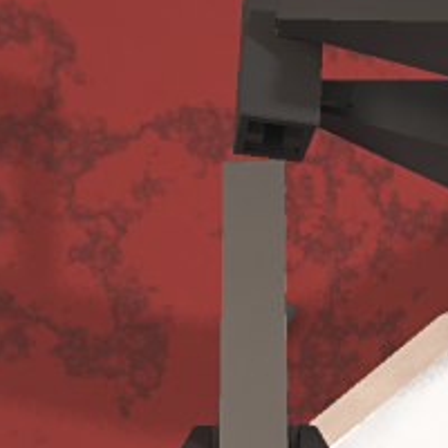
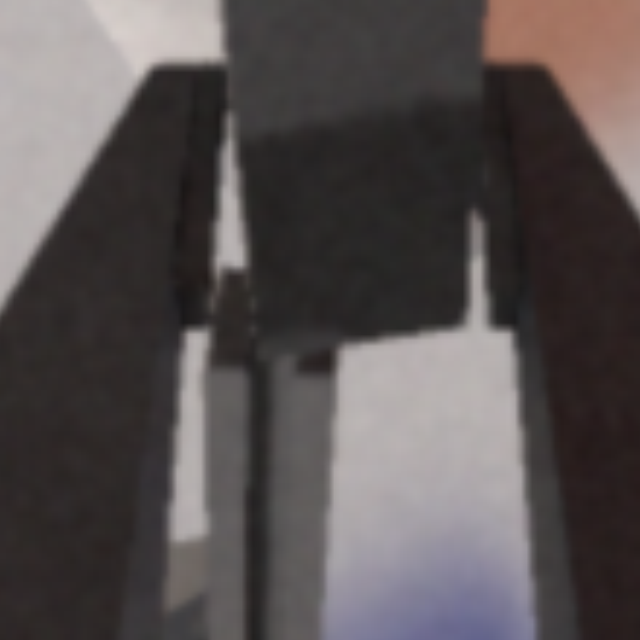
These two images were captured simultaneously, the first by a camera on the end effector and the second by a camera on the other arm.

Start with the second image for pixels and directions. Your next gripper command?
Tilt the held peg's rear end 4 degrees to the right and 3 degrees further from the camera, pivoting on its tip. Turn it 12 degrees clockwise, as seen from its rear end. Shift the held peg 6.1 mm to the right and 3.3 mm nearer to the camera. Then slide it straight in.
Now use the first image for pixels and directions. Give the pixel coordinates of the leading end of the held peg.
[255, 176]
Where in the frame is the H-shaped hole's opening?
[273, 140]
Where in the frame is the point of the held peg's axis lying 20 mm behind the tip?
[255, 273]
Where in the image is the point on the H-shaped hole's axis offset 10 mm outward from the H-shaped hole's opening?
[271, 185]
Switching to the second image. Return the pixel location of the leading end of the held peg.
[275, 318]
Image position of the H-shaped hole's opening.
[347, 261]
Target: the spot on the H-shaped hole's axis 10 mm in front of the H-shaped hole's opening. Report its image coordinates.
[349, 337]
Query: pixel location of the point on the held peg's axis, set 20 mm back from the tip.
[272, 458]
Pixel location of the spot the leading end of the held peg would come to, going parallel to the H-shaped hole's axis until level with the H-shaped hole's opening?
[268, 232]
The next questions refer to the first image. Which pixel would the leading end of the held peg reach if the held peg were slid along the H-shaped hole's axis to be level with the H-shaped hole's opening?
[259, 122]
